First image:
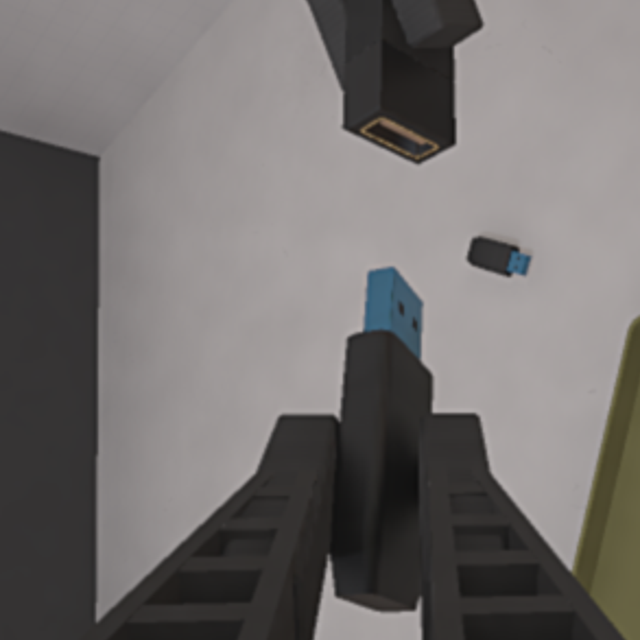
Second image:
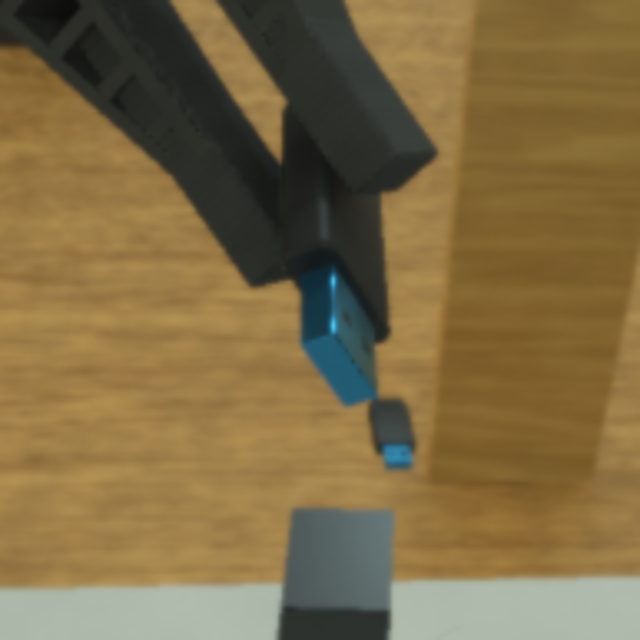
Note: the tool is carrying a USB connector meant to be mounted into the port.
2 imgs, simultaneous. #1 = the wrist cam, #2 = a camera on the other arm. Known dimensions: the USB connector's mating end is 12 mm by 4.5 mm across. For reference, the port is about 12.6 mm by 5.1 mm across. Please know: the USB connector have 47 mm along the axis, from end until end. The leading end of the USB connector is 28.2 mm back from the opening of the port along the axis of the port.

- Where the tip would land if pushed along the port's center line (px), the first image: (397, 129)
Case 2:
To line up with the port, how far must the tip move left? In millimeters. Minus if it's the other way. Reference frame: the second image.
-2.0
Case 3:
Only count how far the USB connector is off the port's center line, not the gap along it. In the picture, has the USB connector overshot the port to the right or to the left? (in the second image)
It has overshot to the left.
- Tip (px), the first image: (396, 286)
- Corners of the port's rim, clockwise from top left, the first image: (362, 130), (382, 118), (437, 146), (417, 157)
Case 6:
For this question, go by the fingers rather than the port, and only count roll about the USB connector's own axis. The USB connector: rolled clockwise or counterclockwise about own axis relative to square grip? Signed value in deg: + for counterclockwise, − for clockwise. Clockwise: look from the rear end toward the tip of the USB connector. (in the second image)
22.2
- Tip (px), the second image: (340, 373)
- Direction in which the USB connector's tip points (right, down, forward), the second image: [0.10, 0.79, -0.61]
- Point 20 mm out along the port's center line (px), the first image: (399, 245)
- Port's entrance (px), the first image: (400, 138)
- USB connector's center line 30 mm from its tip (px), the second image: (334, 207)
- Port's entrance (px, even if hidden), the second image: (343, 565)
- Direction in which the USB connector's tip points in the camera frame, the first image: [0.01, -0.88, 0.47]
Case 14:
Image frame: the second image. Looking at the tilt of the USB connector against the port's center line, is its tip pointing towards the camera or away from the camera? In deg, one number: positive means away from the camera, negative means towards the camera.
7.1
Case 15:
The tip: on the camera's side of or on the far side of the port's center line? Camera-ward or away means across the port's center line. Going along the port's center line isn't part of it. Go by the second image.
Camera's side
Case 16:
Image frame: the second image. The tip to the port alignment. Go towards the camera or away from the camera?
Away
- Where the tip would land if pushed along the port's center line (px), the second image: (325, 550)
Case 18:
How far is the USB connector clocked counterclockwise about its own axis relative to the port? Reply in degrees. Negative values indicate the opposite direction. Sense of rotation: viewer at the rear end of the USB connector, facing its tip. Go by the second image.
-25.1
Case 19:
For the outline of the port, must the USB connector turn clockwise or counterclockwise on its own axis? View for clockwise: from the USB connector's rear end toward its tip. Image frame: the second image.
Counterclockwise
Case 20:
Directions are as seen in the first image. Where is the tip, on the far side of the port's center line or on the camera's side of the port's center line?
Camera's side
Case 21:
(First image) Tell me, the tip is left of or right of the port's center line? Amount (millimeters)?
Left, 0.5 mm
